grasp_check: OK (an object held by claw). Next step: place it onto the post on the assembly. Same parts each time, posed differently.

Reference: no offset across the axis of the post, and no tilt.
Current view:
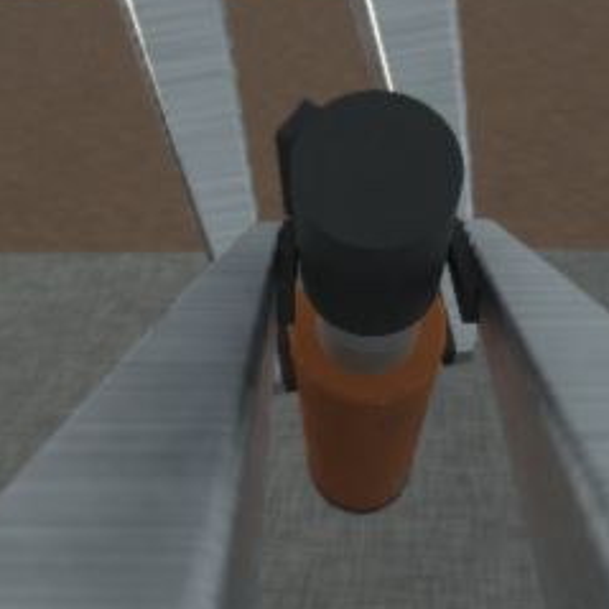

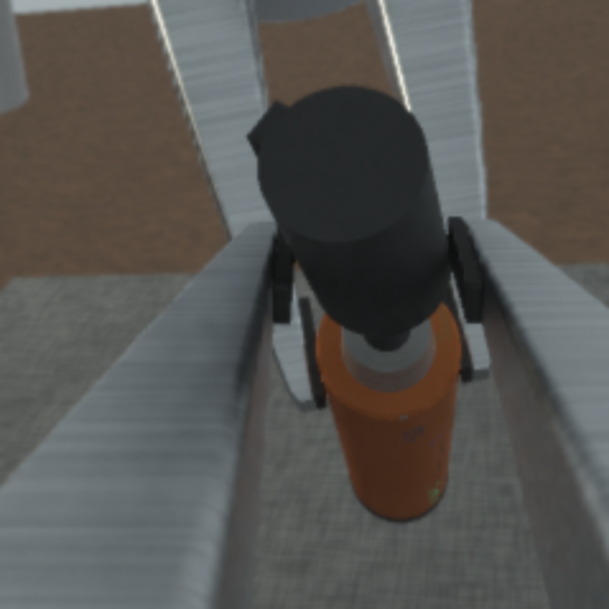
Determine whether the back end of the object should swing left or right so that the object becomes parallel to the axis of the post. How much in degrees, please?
Right, 6°
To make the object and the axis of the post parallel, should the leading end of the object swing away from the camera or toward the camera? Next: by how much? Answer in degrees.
Away, 1°
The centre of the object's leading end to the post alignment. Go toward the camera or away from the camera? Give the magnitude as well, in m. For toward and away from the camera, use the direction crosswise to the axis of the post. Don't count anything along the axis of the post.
Away, 0.0019 m
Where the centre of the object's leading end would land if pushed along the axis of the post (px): (385, 328)

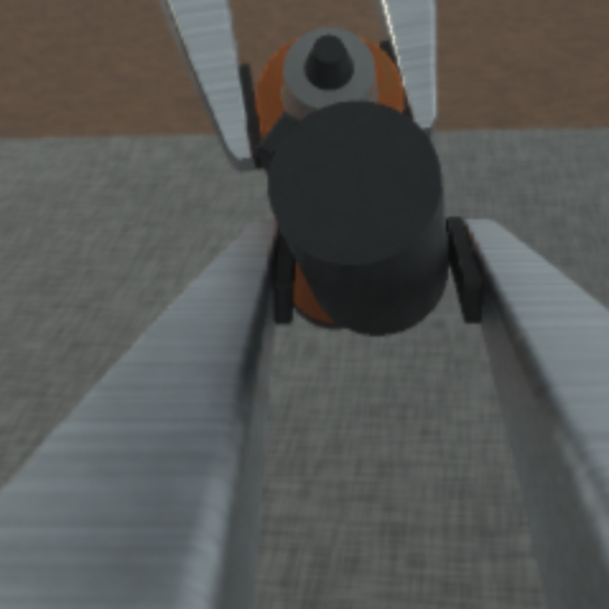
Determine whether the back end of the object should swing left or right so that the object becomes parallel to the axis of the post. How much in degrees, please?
Right, 6°
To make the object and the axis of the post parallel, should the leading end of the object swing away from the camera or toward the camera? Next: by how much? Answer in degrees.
0°
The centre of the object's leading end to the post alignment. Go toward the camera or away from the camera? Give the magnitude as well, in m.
Away, 0.0313 m
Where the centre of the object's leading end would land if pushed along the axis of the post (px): (377, 274)

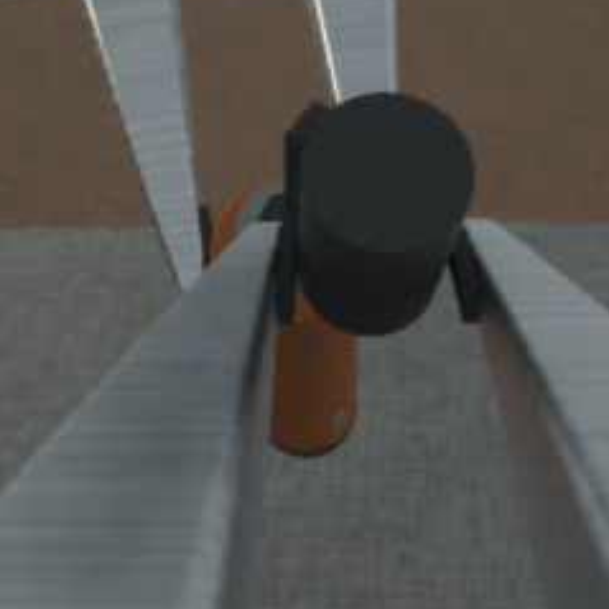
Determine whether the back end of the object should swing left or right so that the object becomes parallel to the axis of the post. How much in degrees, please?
Left, 3°
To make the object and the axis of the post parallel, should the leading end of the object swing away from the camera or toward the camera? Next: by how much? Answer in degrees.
Toward, 1°
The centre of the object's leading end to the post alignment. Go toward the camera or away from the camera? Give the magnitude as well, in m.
Away, 0.0118 m
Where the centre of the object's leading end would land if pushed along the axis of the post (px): (366, 290)

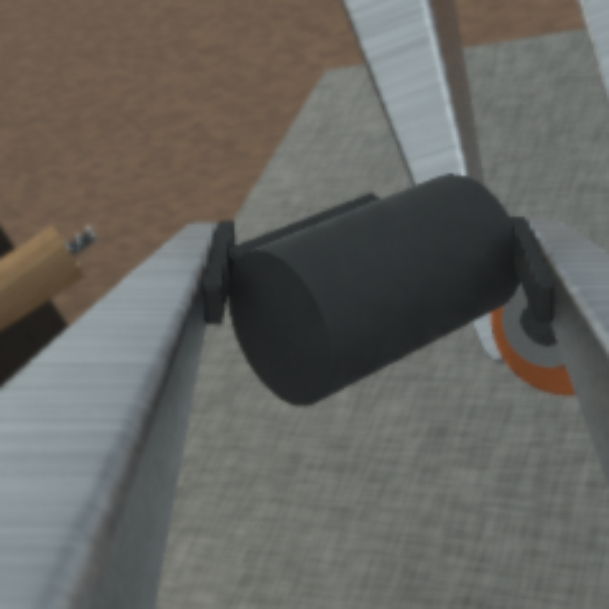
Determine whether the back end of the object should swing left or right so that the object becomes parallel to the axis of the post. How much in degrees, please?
Right, 26°
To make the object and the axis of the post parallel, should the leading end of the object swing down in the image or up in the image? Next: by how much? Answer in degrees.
Down, 20°
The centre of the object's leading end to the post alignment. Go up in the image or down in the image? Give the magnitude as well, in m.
Down, 0.0095 m
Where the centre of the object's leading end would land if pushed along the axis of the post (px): (522, 250)

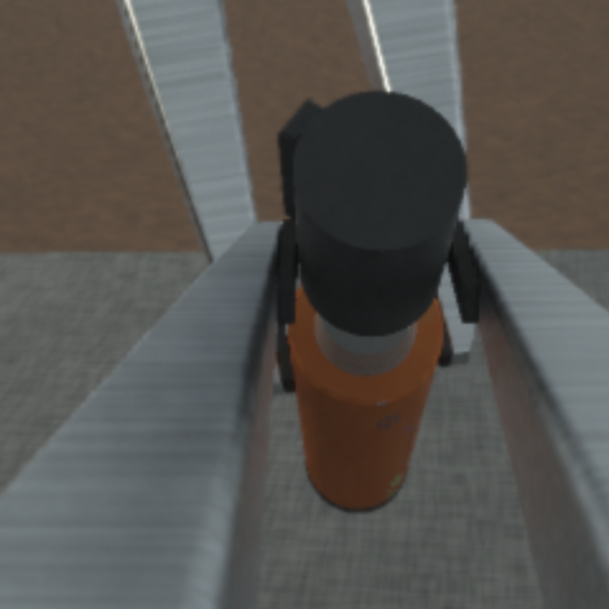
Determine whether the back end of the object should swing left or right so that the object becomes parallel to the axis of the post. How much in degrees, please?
Left, 1°
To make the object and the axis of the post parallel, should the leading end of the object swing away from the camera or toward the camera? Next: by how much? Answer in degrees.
0°
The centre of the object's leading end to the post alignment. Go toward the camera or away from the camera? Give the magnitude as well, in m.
Away, 0.0002 m
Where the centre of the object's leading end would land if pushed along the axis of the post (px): (368, 293)
